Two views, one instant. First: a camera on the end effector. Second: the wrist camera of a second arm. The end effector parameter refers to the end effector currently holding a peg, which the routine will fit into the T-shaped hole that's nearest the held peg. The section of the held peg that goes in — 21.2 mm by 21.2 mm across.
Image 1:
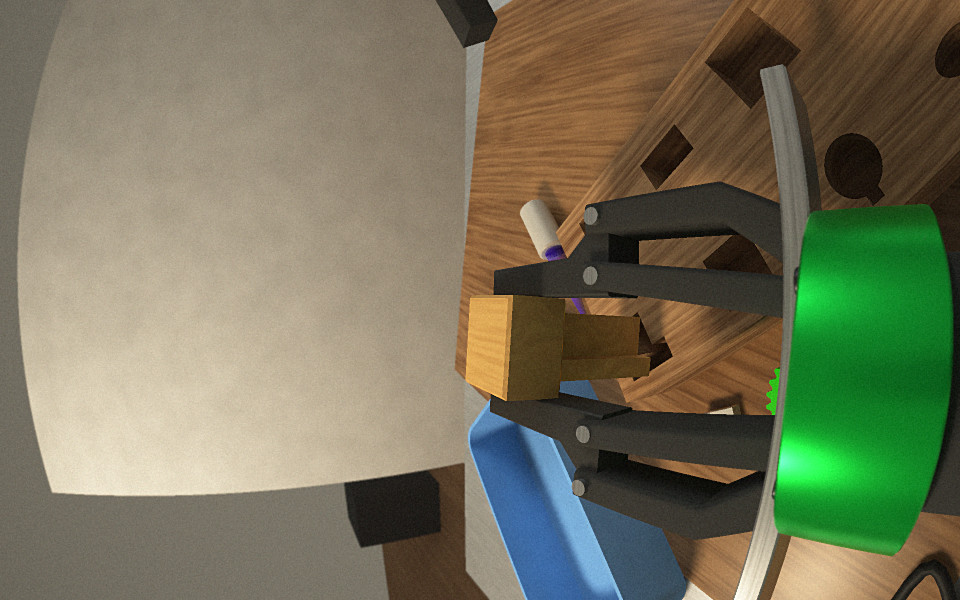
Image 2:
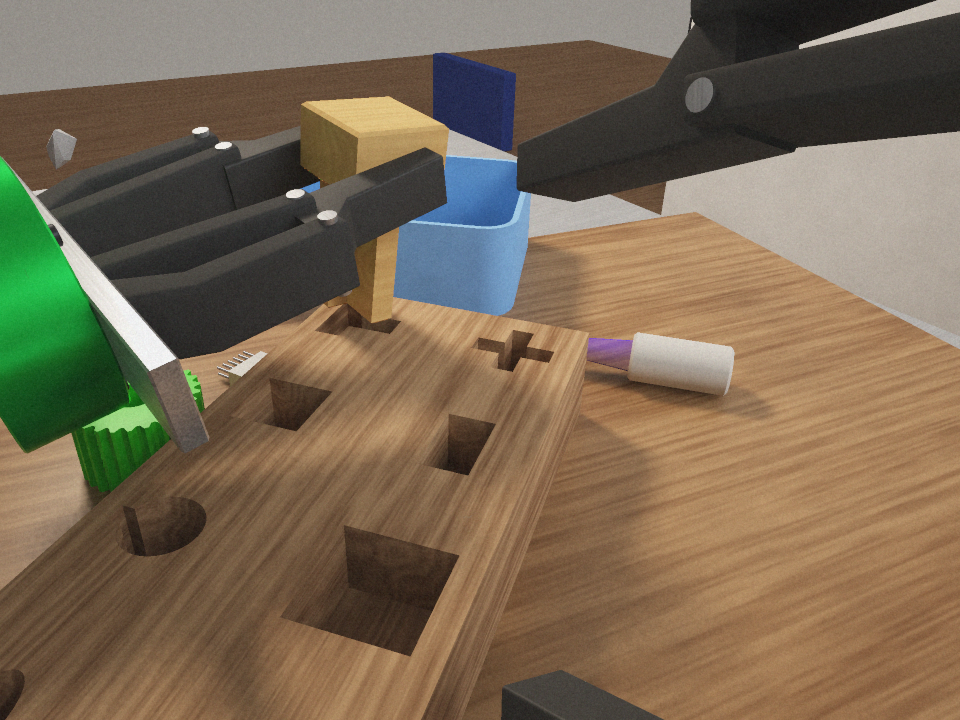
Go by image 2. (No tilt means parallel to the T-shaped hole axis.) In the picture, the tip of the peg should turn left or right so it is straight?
right
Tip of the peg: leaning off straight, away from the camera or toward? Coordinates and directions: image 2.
Away
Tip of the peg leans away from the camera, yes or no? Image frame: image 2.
Yes
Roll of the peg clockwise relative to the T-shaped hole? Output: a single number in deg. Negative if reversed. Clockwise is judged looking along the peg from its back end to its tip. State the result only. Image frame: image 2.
32
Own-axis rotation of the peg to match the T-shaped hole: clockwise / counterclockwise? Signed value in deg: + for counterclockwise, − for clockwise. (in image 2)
32
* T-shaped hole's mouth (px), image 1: (641, 343)
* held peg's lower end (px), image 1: (633, 344)
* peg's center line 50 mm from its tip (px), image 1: (519, 343)
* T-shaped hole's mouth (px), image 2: (363, 321)
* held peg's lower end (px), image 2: (362, 308)
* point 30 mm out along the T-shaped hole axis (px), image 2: (358, 234)
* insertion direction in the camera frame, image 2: [-0.04, 0.86, 0.51]
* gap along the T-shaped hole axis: 5 mm
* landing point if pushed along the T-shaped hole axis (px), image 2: (363, 320)
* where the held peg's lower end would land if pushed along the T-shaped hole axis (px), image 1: (641, 343)
